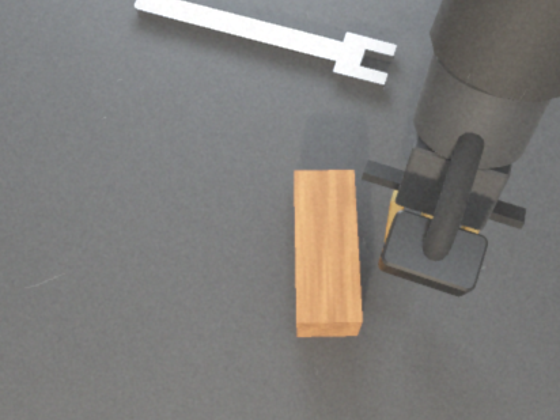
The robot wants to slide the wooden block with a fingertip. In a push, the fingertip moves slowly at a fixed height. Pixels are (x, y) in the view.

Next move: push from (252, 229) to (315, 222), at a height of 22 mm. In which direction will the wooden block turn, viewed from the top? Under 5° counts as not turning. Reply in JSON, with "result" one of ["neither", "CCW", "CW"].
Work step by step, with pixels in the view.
In the view, it goes mostly right.
The center of mass is at (325, 253).
The push's line passes above the center of mass.
Pushing right, above the center of mass, turns it clockwise.
Answer: {"result": "CW"}
